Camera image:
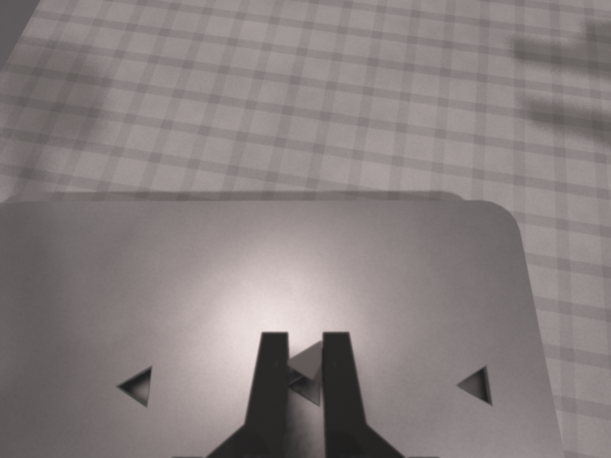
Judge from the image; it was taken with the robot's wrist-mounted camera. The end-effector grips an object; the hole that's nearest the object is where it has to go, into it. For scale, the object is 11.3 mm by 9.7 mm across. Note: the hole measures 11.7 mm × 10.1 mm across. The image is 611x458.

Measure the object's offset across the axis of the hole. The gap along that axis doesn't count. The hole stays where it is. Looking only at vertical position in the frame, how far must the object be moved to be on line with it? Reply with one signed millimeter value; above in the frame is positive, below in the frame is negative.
-5.2 mm

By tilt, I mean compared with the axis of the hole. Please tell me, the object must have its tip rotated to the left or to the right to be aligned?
To the left.

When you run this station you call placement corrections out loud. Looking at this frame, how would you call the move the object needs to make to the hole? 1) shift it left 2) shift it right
1

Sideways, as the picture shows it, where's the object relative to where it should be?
Too far right
